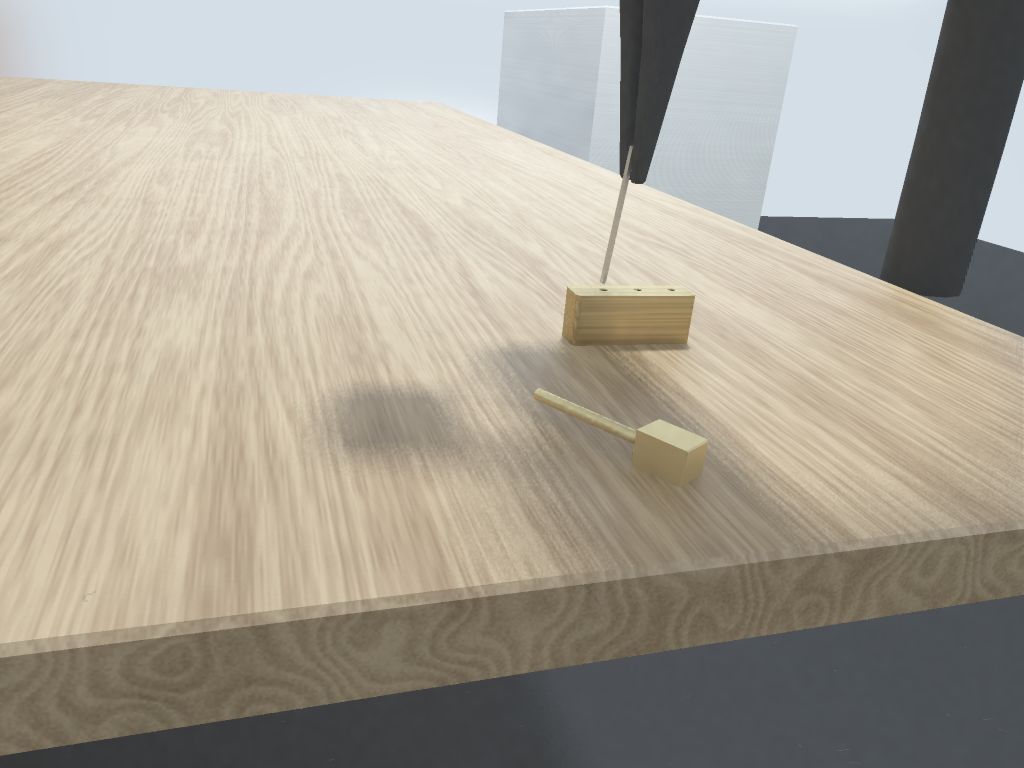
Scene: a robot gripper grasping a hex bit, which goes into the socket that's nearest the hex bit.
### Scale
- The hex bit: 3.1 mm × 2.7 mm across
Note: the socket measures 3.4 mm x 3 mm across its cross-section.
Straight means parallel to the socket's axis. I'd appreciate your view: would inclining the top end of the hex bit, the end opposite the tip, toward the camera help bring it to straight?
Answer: No

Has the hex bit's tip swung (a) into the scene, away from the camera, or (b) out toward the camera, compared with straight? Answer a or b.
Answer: a

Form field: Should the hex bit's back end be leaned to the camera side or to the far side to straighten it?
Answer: The back end should be leaned 11° to the far side.

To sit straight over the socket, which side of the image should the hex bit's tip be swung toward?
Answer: Right

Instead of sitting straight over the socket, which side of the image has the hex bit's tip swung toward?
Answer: Left

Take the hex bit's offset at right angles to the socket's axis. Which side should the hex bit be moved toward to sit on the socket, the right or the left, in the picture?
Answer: right

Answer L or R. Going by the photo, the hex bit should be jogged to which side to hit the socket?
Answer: R

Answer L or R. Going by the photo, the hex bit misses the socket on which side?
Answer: L
